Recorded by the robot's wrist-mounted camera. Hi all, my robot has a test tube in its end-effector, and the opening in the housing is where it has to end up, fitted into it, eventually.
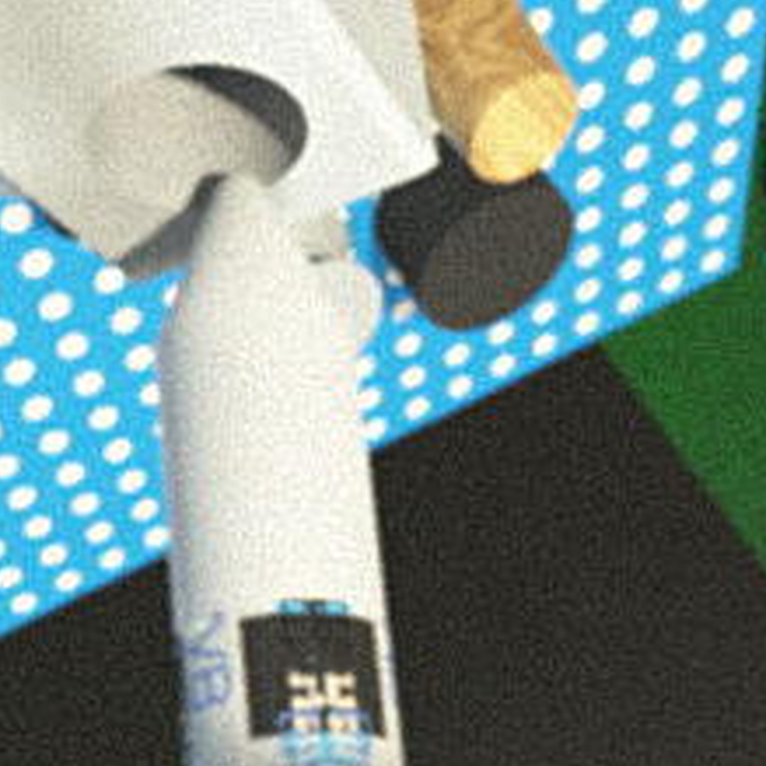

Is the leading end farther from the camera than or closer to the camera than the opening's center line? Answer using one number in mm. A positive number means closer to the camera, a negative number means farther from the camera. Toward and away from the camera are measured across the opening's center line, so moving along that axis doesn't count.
-6.5

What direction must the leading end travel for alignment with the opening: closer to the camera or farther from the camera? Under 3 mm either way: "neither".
Closer

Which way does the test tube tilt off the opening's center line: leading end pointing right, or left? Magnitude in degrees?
1° right

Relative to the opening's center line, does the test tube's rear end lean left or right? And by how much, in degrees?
1° left

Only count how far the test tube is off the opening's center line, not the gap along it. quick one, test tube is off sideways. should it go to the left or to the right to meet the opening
to the left

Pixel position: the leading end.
[238, 190]

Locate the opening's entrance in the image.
[198, 140]

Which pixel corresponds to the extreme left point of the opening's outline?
[86, 152]

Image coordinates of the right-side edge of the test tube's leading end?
[262, 188]

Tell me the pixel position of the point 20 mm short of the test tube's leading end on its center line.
[260, 419]

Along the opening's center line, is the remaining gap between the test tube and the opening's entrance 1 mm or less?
Yes

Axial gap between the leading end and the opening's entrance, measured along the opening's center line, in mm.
0.2 mm

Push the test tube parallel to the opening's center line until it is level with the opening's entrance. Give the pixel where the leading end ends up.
[238, 188]
